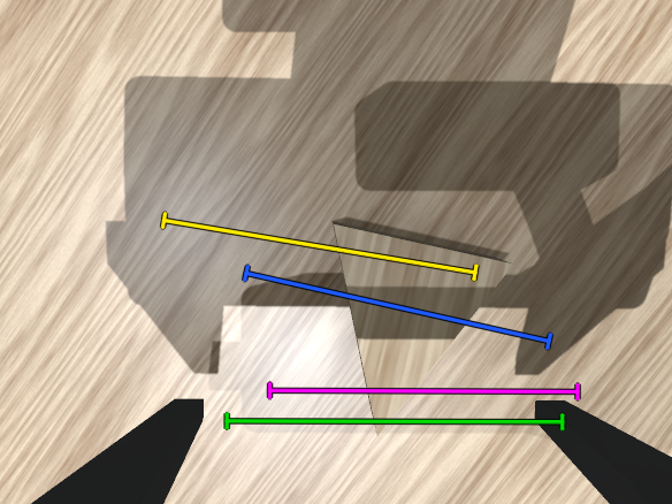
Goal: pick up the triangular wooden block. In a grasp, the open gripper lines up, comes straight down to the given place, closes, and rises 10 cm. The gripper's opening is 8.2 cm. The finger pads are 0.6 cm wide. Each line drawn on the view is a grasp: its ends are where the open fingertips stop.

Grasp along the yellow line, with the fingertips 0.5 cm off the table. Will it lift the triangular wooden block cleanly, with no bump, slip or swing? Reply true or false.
false
